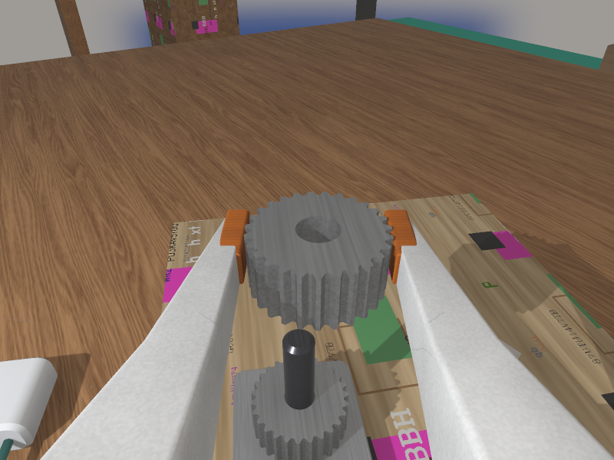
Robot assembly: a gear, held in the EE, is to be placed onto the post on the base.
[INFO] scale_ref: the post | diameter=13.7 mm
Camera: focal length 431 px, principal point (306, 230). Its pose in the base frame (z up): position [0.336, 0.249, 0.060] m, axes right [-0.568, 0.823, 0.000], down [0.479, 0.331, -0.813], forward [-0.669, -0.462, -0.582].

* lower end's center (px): (317, 278)
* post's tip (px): (298, 338)
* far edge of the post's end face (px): (298, 329)
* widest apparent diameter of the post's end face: 23 px
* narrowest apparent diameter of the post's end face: 18 px
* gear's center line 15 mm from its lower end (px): (318, 243)
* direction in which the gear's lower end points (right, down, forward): [0.00, 0.81, 0.58]
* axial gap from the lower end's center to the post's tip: 0.0425 m
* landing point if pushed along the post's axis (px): (315, 359)

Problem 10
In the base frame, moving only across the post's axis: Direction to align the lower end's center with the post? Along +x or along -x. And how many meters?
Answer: 0.0046 m -x

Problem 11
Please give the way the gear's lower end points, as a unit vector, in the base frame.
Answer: [0.00, 0.00, -1.00]

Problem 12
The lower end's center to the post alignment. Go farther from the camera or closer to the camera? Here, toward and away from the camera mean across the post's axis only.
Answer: farther

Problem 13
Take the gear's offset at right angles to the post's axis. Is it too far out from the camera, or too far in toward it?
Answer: Too far in toward the camera, 10.4 mm.

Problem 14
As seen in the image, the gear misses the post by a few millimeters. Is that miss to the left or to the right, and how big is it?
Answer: To the right, 6.9 mm

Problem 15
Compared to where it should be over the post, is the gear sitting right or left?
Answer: right

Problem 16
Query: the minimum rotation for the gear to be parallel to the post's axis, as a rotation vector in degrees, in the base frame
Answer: [0, 0, 0]

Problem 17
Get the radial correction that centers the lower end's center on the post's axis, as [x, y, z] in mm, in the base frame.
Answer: [-4.6, -11.6, 0.0]
